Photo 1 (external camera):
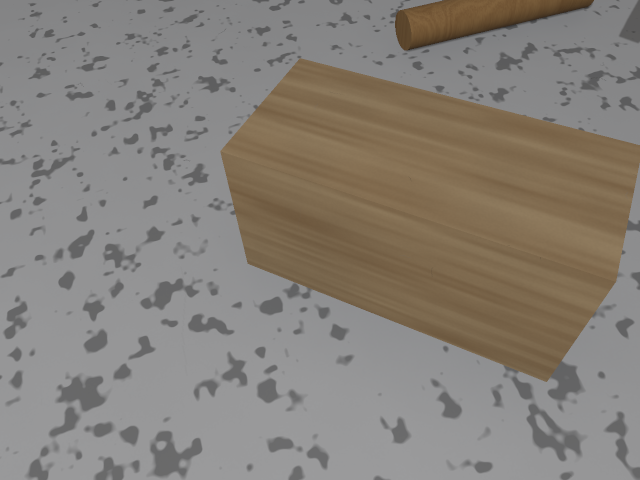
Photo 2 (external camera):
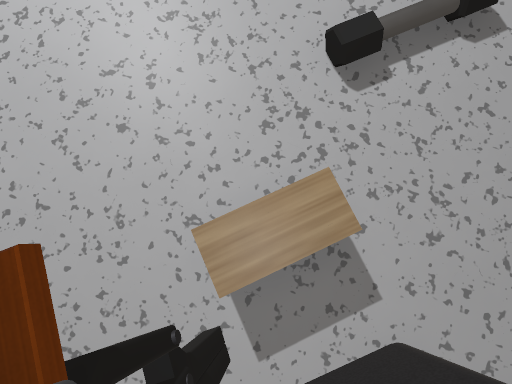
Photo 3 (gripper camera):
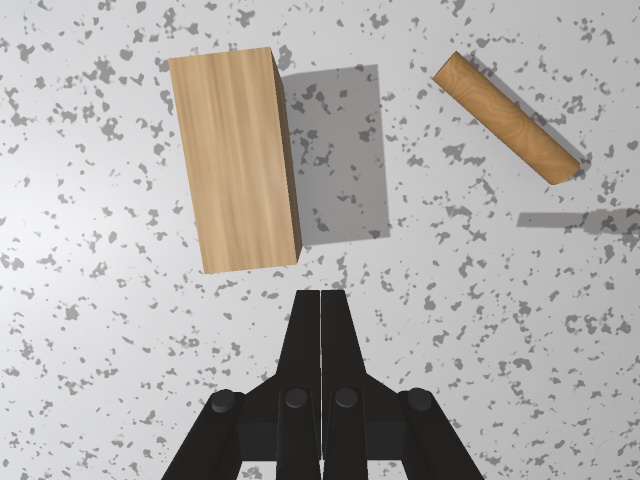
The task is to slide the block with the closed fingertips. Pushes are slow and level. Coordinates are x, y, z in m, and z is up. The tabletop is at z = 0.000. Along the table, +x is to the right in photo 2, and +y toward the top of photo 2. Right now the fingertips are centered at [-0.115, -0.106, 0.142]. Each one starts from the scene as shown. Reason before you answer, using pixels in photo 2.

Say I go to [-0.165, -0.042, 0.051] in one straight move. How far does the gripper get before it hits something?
Path of the gripper's tip: [216, 346] to [173, 233]
Height above the table: 0.142 m to 0.051 m
Nothing is in the way.
Answer: All the way

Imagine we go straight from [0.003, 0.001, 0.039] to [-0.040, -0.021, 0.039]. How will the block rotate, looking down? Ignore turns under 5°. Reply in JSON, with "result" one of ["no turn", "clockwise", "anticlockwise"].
Center of mass: [274, 232]
Path: [361, 187] to [316, 210]
The line of the push goes through the center of mass.
That leaves almost no lever to turn it.
Answer: {"result": "no turn"}
